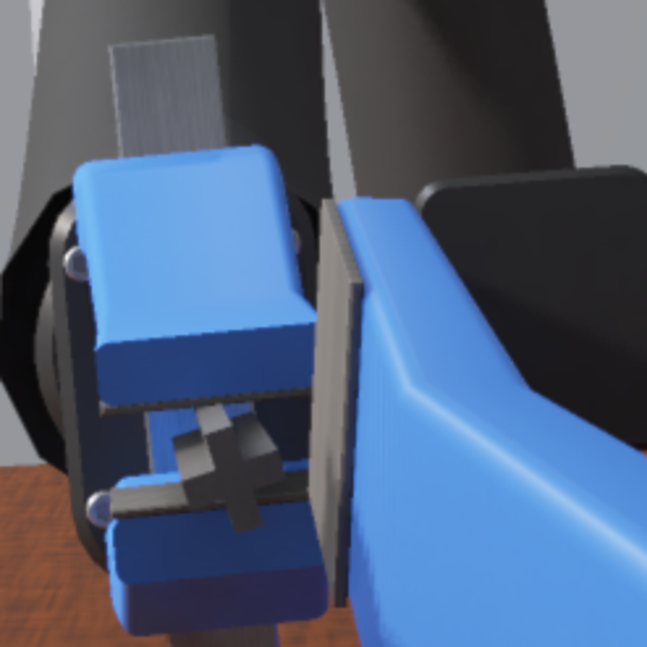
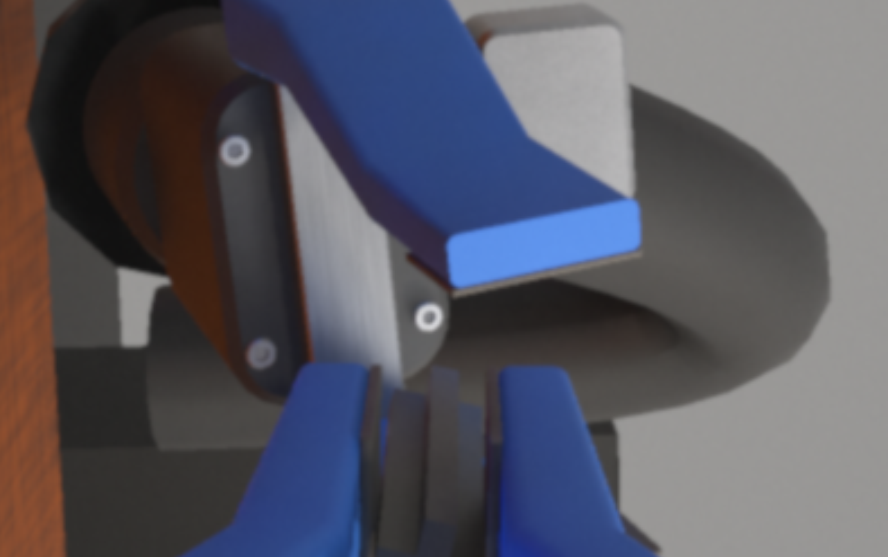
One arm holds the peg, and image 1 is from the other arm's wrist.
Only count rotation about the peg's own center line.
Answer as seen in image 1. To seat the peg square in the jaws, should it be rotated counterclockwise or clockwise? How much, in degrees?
clockwise, 12°
